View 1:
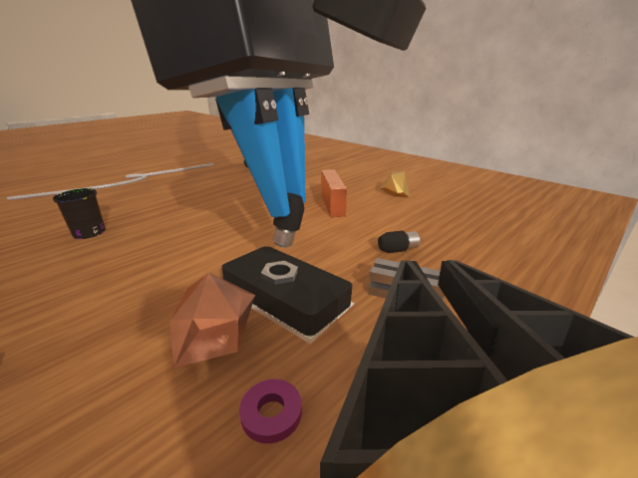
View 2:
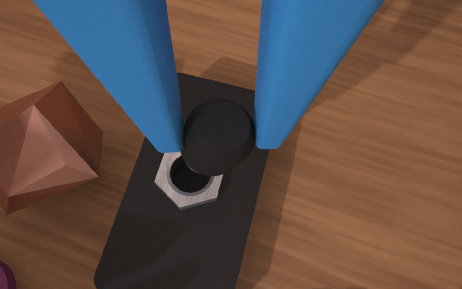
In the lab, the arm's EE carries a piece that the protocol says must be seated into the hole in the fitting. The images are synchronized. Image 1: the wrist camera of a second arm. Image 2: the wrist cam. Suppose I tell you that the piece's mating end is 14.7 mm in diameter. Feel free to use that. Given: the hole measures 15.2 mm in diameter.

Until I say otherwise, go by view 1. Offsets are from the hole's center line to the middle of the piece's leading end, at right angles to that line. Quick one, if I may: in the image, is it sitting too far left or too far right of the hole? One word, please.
right
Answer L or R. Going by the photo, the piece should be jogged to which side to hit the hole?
L
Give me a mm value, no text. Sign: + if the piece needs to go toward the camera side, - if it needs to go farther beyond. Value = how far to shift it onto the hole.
5.7
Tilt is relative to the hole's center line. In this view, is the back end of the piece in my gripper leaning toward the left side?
No
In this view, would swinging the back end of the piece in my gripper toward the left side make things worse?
No
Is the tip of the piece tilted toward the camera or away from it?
toward
